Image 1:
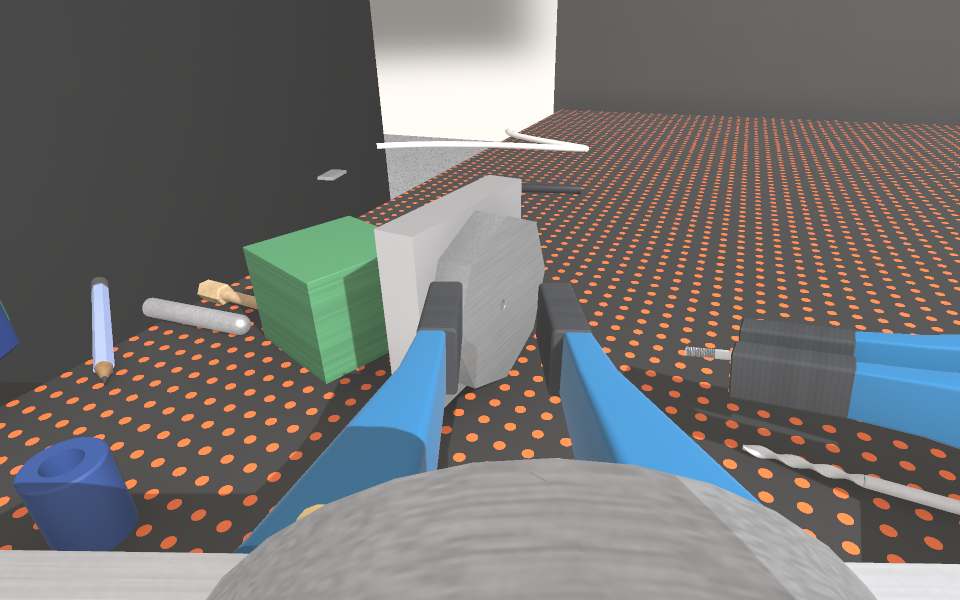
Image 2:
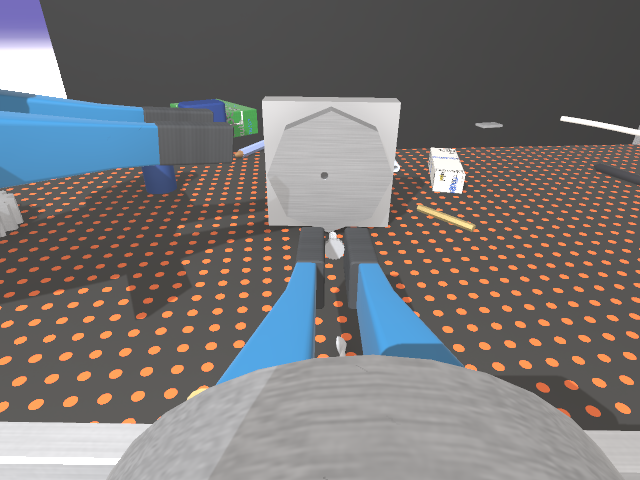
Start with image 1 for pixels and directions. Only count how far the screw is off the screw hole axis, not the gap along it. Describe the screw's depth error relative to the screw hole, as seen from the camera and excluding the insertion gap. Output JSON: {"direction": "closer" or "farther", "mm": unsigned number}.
{"direction": "farther", "mm": 3.4}
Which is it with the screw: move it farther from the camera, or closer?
Move it closer to the camera, 3.4 mm.
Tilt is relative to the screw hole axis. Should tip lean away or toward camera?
toward
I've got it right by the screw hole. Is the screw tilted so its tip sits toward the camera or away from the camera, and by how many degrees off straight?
Tip away from the camera, 5.3°
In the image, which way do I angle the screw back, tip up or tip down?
Tip up
